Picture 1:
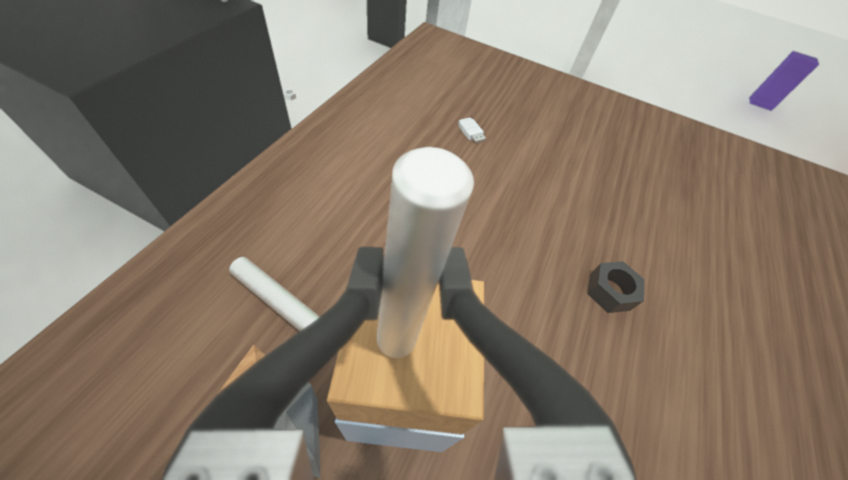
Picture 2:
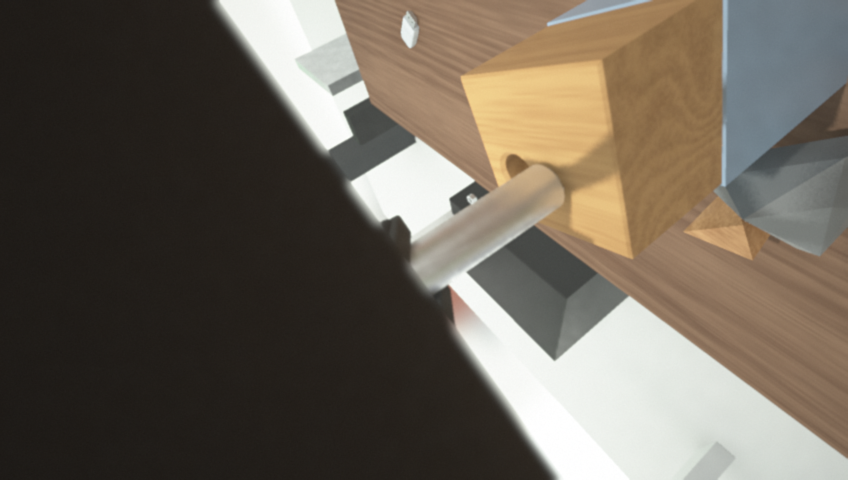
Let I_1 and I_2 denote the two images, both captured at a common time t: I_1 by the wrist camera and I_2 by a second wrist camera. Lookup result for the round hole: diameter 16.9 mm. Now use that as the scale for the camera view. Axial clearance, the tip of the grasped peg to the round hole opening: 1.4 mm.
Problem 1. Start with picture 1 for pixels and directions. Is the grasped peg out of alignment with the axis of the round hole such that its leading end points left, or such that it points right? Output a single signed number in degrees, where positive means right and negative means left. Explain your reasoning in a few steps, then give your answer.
Leading end at [396, 339]
50 mm back along its center line: [408, 285]
If it were straight, that would be at [402, 284]
The difference has a component of 6.2 px right
At about 3.23 px/mm, that's 6.2 / 3.23 = 1.9 mm
Its rear end leans asin(1.9 / 50) = 2° that way, so its leading end points left
Answer: -2

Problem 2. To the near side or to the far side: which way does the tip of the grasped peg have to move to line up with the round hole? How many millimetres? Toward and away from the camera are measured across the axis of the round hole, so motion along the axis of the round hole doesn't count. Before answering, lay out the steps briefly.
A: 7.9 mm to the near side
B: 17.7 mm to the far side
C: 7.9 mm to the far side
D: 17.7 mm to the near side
Picture 1: leading end at [396, 339], round hole at [400, 301]
Picture 2: leading end at [548, 184], round hole at [517, 175]
Let g be the gap along the axis, d the offset away from picture 1's camera, and s the offset to the right in picture 1
s ≈ 0.3 mm
In picture 1 it looks -15.5 mm out along the axis: 0.42 g + 0.91 d = -15.5
In picture 2 it looks -6.6 mm out along the axis: 0.87 g + 0.44 d - 0.24 s = -6.6
Solving: g = 1.4 mm, d = -17.7 mm
Answer: B

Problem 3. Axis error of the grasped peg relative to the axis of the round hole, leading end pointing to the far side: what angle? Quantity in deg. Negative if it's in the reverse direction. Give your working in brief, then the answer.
If it were straight, the grasped peg would be seen about 19° from end-on
It's seen about 19° from end-on
Its rear end leans 19 - 19 = 0°
Answer: 0
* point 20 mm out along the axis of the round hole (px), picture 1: [402, 281]
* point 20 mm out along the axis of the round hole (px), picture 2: [477, 203]
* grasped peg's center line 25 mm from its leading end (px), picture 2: [491, 222]
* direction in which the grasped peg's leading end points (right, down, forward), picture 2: [0.81, -0.52, 0.26]
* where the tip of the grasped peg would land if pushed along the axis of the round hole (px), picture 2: [551, 182]
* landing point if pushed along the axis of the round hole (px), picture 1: [396, 340]

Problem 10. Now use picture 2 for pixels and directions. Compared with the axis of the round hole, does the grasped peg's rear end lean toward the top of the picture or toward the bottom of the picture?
up

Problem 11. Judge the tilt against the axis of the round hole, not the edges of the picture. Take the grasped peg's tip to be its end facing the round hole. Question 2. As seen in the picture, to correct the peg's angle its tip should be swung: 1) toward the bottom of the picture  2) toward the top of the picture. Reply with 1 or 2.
2
